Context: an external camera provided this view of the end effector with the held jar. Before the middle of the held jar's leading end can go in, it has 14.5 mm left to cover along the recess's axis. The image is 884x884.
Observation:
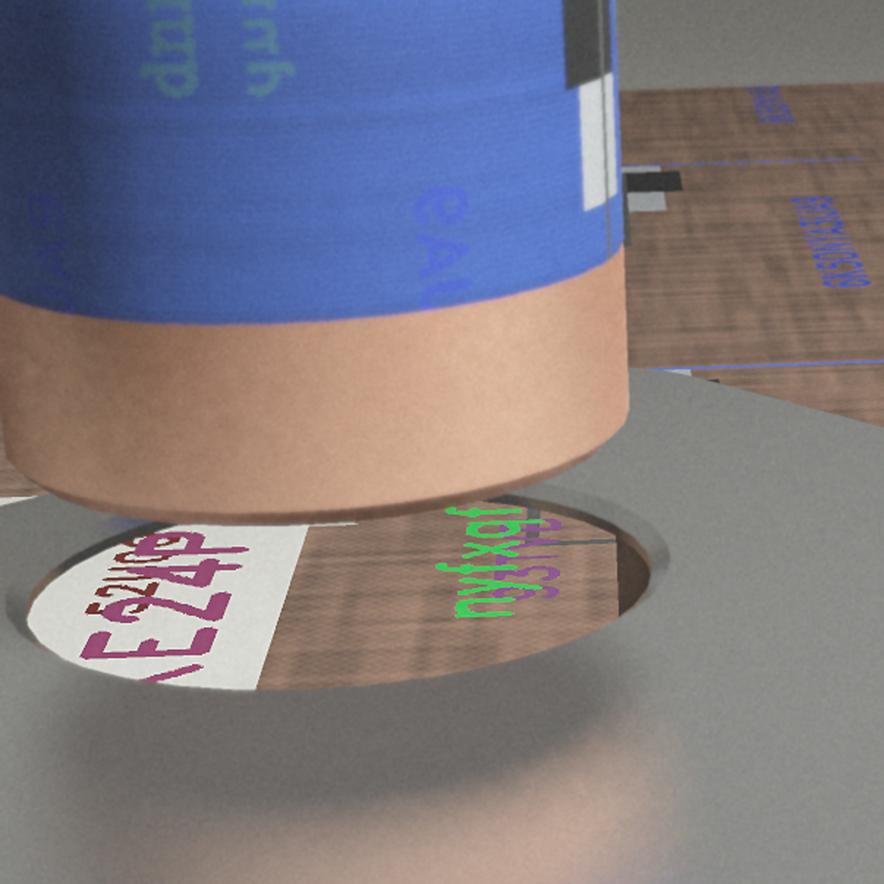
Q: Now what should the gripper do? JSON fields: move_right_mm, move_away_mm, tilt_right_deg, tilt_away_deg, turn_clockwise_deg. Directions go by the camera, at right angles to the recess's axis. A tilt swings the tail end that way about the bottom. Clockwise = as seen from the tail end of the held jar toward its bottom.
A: {"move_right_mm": 1.1, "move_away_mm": -0.9, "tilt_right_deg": 0, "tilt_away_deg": 0, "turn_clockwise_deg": 0}
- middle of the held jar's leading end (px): (322, 436)
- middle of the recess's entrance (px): (342, 567)
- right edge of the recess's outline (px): (648, 545)
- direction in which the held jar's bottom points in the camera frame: [0.03, 0.95, 0.31]
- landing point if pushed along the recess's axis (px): (331, 565)
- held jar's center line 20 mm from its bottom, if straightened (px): (308, 250)
